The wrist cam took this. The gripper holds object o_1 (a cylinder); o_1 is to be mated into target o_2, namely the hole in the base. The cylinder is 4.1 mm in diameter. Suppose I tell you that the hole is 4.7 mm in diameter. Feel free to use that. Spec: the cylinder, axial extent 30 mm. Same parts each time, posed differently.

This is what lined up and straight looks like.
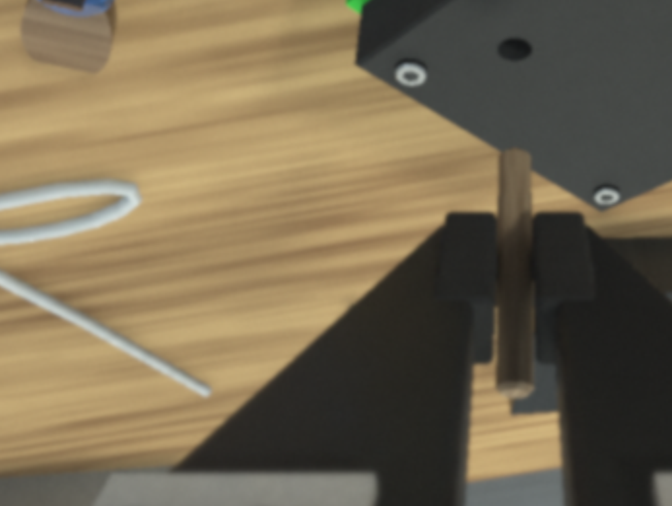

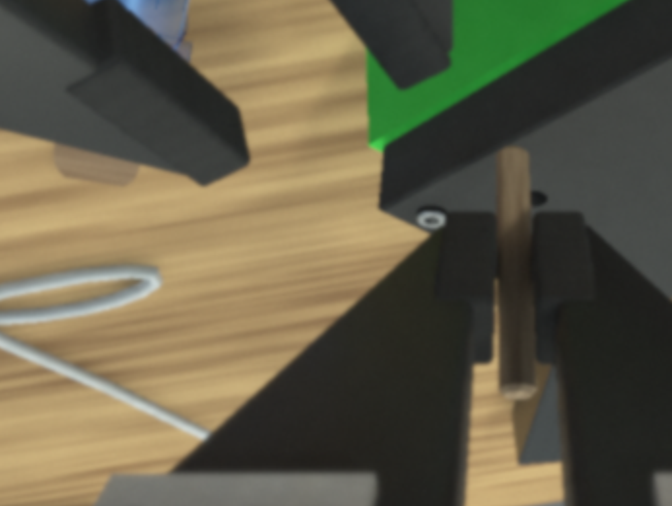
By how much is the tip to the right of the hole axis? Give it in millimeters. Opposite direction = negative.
-2
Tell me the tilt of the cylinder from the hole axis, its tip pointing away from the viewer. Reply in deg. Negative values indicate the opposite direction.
-1
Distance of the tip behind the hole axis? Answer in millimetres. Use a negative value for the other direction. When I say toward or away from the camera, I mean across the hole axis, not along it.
-15
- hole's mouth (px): (531, 199)
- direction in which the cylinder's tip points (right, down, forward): [-0.02, -0.88, 0.47]

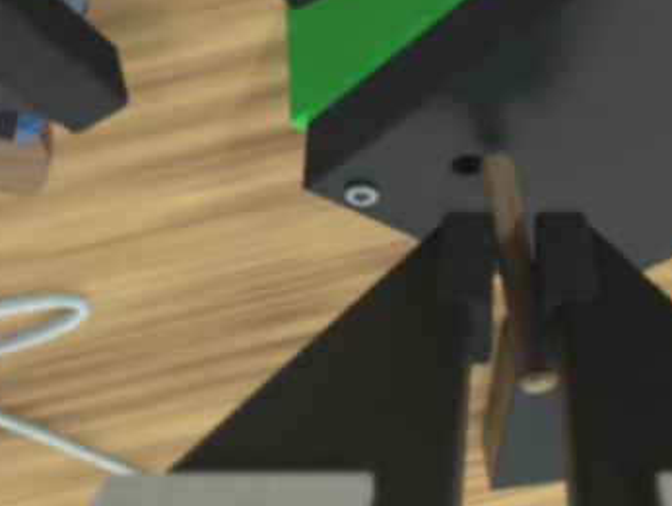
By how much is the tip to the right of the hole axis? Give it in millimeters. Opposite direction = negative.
4
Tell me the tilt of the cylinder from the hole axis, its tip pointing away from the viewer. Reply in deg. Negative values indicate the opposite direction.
3
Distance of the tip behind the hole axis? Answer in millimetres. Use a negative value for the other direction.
-3
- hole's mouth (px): (467, 165)
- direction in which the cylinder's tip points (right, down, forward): [-0.16, -0.81, 0.57]

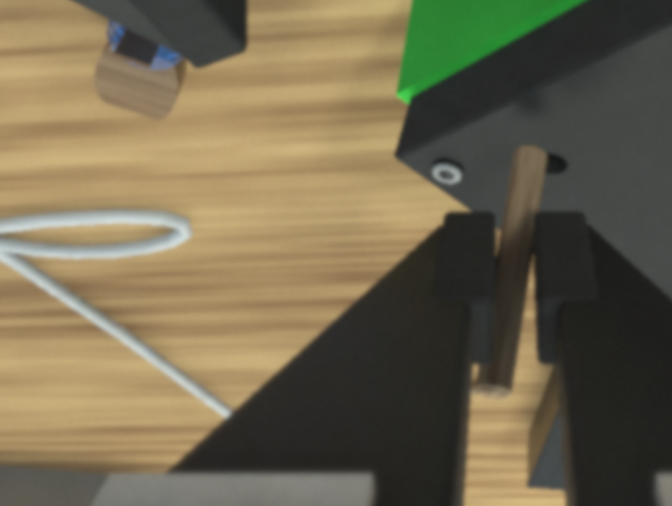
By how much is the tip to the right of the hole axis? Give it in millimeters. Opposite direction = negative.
-3
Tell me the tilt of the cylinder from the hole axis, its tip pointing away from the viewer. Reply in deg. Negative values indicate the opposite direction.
-7
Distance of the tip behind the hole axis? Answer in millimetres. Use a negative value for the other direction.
-8
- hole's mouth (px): (550, 163)
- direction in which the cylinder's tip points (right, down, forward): [0.15, -0.90, 0.42]

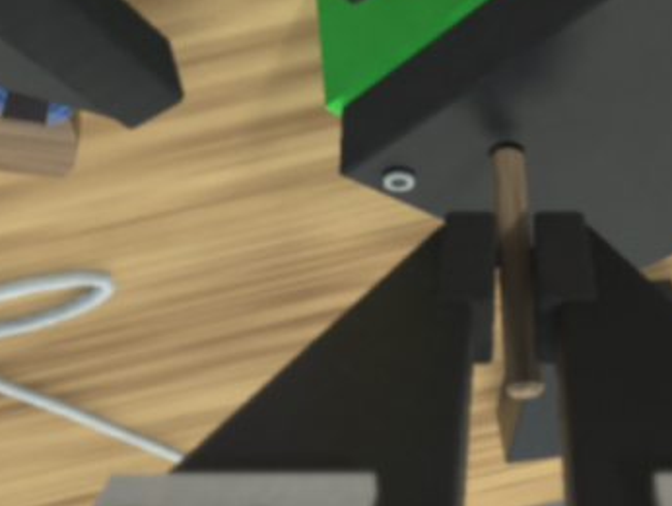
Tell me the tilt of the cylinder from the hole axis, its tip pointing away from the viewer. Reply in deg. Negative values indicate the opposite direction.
-1
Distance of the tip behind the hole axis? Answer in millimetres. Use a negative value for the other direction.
-3
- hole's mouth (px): (506, 151)
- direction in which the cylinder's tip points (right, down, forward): [-0.07, -0.87, 0.49]

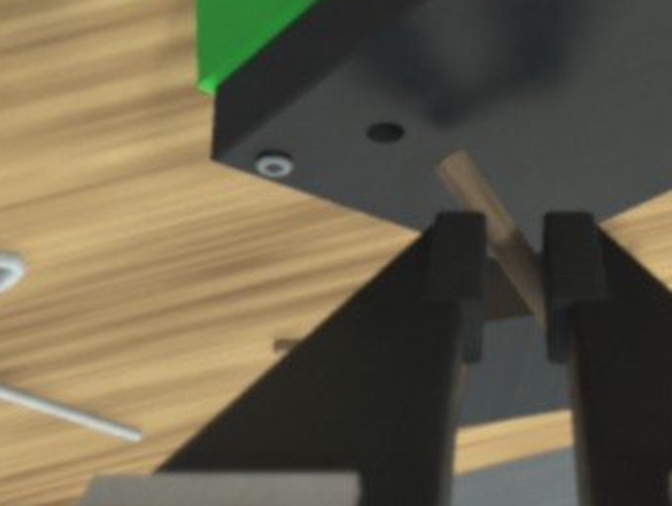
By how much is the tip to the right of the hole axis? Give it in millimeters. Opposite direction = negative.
7
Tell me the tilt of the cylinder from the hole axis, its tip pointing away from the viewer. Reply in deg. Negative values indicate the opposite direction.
-11
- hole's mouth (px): (385, 132)
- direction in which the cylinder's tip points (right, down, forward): [-0.57, -0.81, 0.18]

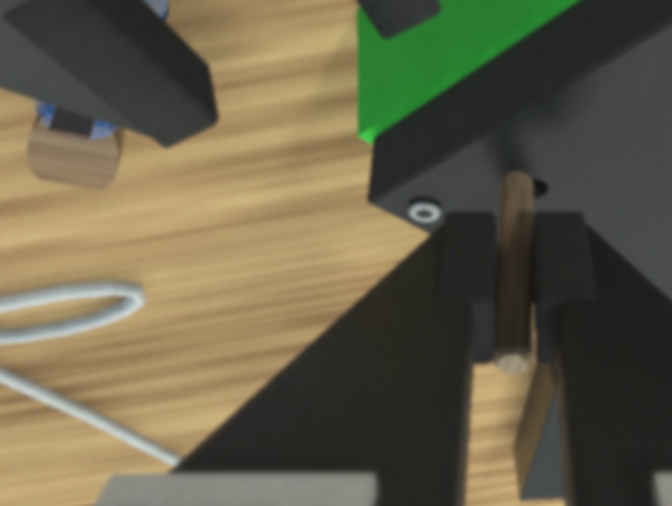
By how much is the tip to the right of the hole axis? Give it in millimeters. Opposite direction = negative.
-2
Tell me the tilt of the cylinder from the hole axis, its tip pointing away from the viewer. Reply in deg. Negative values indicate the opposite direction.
18
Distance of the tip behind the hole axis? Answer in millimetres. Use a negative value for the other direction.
-3
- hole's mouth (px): (531, 188)
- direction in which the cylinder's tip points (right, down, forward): [0.02, -0.63, 0.77]

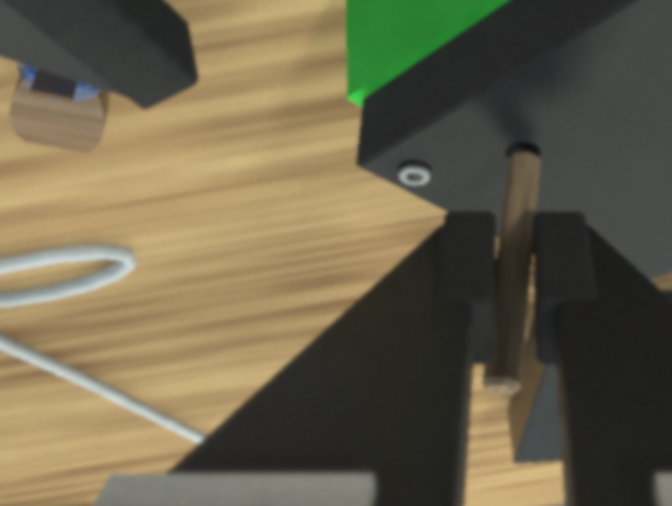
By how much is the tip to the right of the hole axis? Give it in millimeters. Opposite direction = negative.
0
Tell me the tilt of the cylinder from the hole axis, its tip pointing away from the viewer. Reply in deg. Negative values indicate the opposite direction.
3
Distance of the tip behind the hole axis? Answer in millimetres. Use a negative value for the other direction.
-2
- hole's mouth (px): (522, 152)
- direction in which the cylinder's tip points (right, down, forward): [0.09, -0.83, 0.55]
